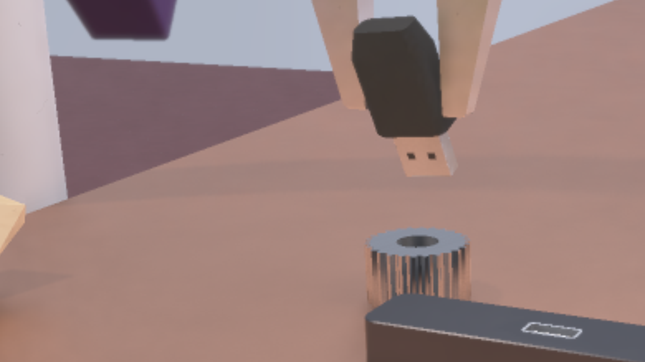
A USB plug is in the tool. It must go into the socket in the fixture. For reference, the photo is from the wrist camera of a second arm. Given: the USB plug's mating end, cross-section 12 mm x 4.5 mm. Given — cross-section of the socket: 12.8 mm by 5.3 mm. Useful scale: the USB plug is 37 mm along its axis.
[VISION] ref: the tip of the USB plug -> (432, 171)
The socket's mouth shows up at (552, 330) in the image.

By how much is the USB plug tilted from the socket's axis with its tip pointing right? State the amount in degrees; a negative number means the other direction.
14
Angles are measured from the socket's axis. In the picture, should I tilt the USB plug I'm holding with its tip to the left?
Yes
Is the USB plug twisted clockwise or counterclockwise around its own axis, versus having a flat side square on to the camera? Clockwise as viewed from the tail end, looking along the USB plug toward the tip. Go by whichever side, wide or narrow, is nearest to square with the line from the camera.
Clockwise
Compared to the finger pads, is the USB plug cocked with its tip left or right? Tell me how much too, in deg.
Right, 6°
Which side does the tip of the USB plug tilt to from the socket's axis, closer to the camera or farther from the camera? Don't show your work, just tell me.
Farther
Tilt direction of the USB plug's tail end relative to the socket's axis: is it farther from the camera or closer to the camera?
Closer
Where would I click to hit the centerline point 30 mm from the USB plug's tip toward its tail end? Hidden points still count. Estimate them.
(394, 55)
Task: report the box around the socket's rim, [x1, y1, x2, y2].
[523, 323, 580, 337]
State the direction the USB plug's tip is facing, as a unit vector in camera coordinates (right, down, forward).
[0.21, 0.78, 0.59]
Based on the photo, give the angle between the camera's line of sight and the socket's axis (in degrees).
69°
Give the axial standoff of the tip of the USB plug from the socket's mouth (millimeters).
40.0 mm
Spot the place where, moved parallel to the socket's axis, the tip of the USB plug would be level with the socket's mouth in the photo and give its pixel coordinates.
(436, 332)
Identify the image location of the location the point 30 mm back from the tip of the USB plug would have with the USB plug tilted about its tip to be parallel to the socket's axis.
(428, 40)
